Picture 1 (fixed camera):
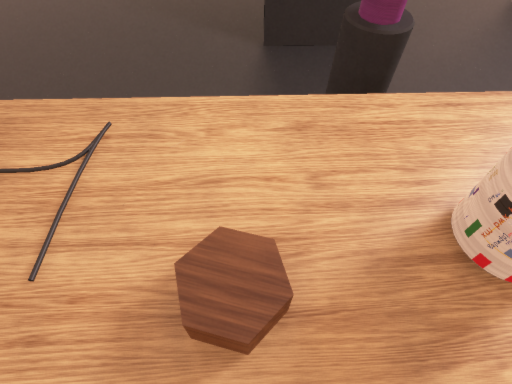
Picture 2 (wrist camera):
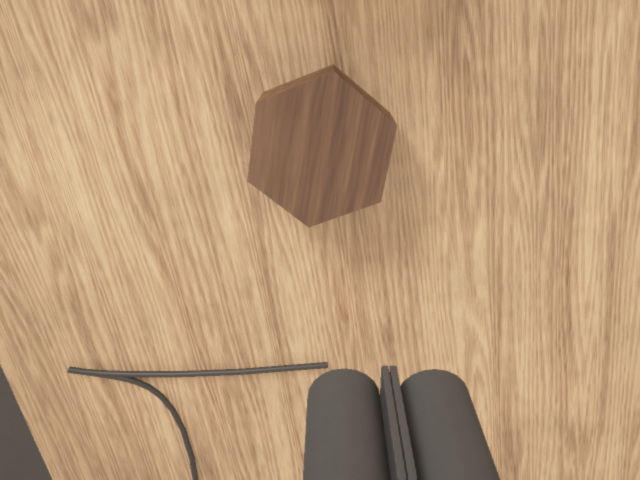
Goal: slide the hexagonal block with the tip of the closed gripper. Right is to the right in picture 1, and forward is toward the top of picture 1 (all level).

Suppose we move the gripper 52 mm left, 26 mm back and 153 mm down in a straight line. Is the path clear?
Yes.
